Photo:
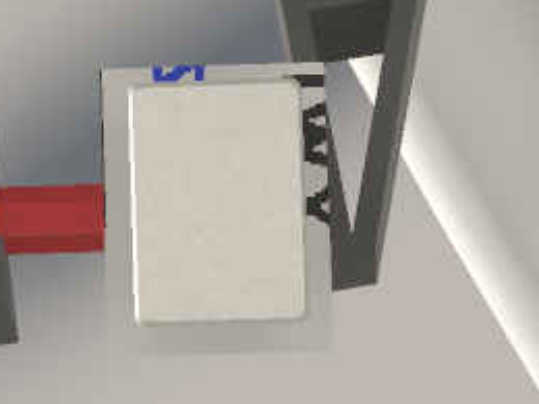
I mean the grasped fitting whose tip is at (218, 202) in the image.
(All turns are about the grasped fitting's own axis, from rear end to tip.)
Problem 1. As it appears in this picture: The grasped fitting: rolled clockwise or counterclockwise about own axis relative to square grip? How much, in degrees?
clockwise, 8°

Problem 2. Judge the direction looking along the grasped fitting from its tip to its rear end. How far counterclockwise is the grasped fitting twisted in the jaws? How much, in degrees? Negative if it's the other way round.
-8
